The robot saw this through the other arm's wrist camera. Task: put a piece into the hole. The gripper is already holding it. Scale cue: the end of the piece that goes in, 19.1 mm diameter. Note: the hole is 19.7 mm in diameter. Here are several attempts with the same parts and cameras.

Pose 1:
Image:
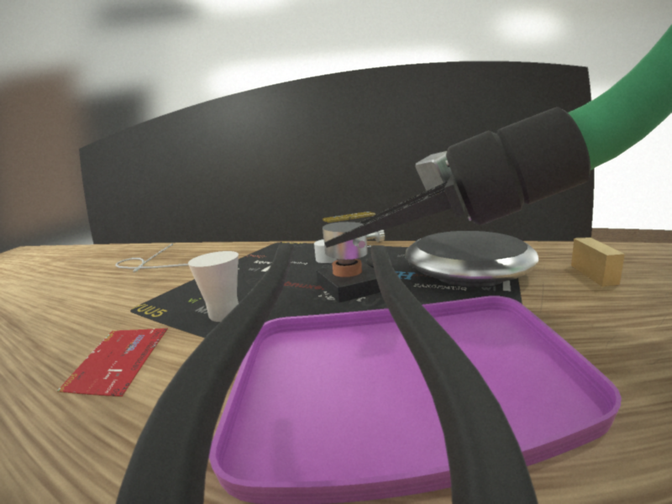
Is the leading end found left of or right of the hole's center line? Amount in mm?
0.0 mm
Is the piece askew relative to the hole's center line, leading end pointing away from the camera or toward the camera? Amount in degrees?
0 degrees
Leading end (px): (346, 261)
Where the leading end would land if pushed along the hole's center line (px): (346, 262)
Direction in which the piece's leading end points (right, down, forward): [0.09, 0.96, 0.27]

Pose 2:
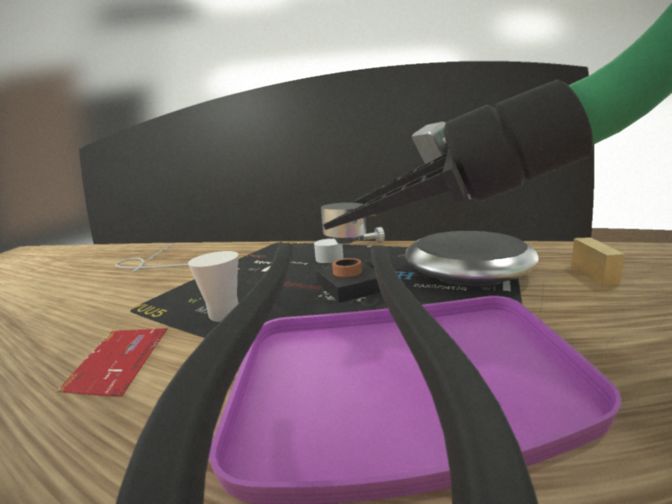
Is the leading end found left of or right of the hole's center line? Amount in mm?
0.0 mm
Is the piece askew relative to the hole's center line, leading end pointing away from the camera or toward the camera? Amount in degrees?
0 degrees
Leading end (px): (345, 241)
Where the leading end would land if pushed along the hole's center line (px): (346, 262)
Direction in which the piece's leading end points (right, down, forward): [0.08, 0.96, 0.26]

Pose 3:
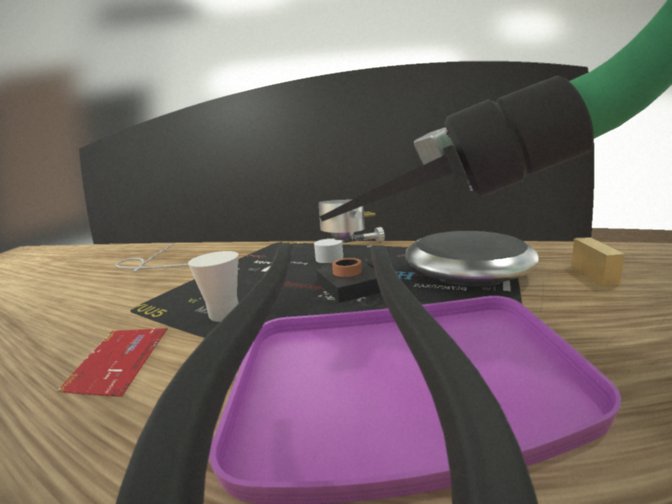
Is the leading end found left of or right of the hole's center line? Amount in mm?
1.7 mm left
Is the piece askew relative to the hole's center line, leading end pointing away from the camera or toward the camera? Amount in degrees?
3 degrees toward
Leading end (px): (342, 238)
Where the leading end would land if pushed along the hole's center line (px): (344, 265)
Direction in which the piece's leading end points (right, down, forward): [0.06, 0.97, 0.21]

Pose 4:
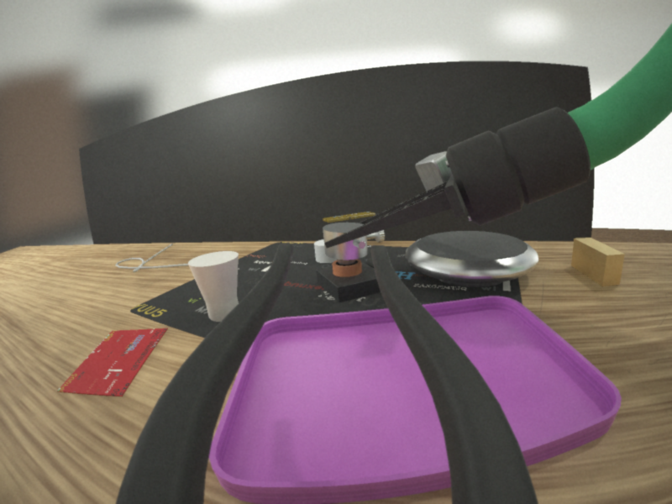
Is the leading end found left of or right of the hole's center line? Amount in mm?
0.0 mm
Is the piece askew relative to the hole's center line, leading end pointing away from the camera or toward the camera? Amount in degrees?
0 degrees
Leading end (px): (346, 262)
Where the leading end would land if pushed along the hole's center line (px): (346, 262)
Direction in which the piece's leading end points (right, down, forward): [0.08, 0.96, 0.27]

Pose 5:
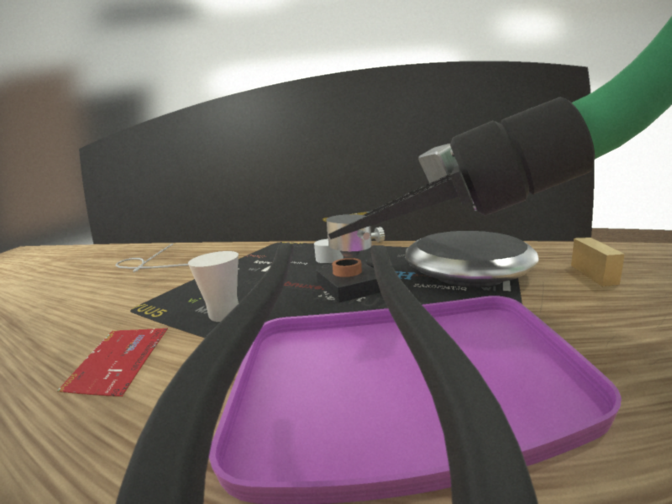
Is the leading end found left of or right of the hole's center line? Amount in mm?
3.6 mm right
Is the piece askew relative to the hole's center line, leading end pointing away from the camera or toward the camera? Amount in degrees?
0 degrees
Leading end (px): (350, 254)
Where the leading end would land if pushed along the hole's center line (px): (351, 262)
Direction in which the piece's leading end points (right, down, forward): [0.08, 0.96, 0.27]

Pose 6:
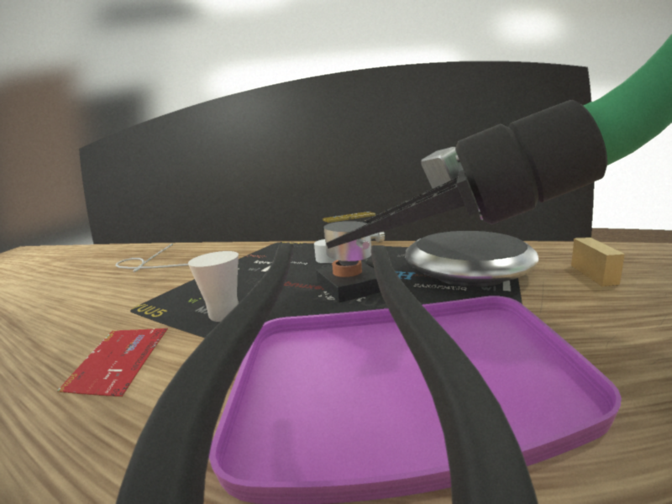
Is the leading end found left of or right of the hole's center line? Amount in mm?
2.1 mm right
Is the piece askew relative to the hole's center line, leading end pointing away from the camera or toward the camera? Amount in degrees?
0 degrees
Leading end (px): (349, 263)
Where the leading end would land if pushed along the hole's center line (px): (349, 268)
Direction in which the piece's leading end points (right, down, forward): [0.08, 0.96, 0.27]

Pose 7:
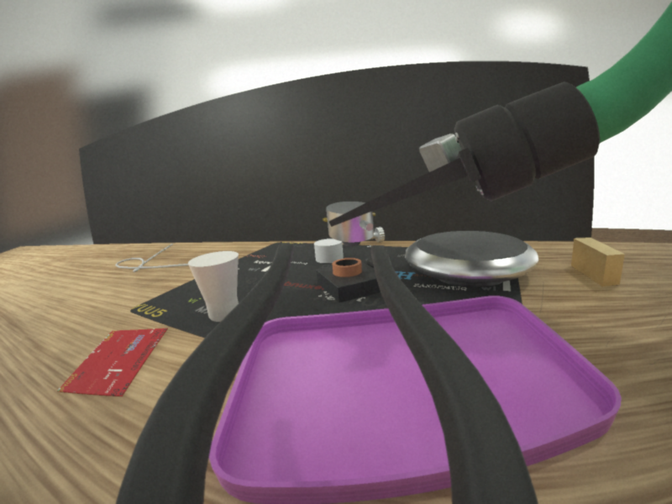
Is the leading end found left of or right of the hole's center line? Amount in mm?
5.5 mm right
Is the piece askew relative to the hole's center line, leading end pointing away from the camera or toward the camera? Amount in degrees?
6 degrees away
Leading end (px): (351, 243)
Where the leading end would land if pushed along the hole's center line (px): (353, 264)
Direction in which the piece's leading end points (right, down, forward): [0.09, 0.93, 0.36]

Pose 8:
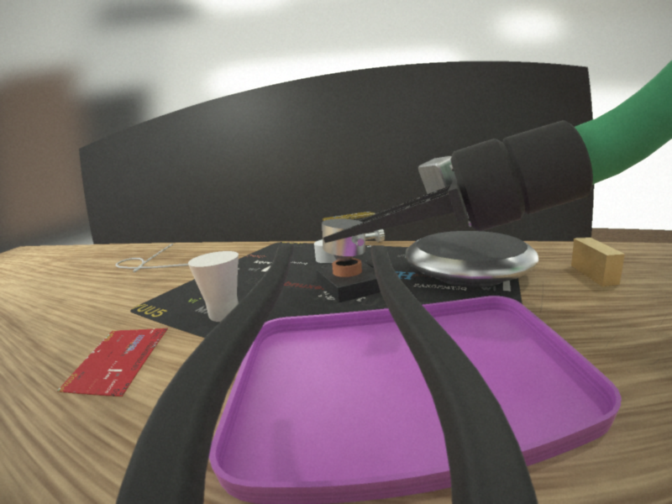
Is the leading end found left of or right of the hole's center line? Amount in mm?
2.4 mm left
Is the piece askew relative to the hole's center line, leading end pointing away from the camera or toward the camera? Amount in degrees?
0 degrees
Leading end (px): (343, 258)
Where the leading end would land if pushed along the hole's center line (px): (343, 262)
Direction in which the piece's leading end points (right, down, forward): [0.01, 0.96, 0.27]
